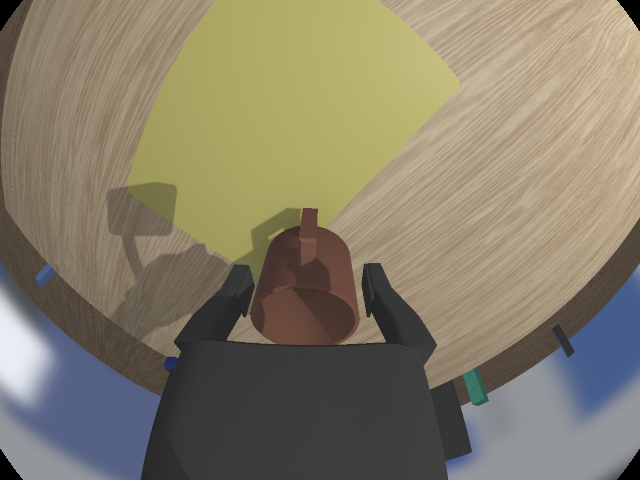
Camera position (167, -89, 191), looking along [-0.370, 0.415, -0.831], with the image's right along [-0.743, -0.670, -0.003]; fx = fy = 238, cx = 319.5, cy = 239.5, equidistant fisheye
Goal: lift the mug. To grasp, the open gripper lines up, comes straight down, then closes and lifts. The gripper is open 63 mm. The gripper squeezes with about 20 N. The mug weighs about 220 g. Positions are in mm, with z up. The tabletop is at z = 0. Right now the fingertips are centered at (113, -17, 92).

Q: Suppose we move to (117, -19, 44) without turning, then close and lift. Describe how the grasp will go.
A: It's held firmly, and lifts cleanly.
